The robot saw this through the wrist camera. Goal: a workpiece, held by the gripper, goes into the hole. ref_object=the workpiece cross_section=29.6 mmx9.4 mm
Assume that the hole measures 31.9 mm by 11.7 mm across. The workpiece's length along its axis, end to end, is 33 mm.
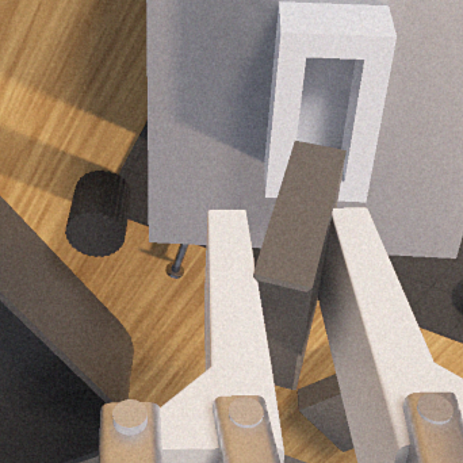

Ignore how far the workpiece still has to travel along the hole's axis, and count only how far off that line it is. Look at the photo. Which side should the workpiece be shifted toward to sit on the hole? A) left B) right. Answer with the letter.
B
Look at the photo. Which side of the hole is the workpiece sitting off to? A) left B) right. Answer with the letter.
A
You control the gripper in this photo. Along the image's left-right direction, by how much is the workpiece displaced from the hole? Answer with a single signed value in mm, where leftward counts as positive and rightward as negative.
+4.2 mm
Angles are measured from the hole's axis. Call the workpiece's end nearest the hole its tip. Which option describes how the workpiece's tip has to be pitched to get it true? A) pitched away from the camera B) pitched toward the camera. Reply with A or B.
A
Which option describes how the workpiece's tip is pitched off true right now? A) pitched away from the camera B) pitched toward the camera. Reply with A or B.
B
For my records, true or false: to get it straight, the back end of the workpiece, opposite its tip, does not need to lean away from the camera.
True
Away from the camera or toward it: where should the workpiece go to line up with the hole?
Toward it
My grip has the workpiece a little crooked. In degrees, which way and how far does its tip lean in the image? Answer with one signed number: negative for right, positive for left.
-15°
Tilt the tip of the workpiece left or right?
Left
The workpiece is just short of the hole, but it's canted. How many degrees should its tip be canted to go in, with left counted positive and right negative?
+15°
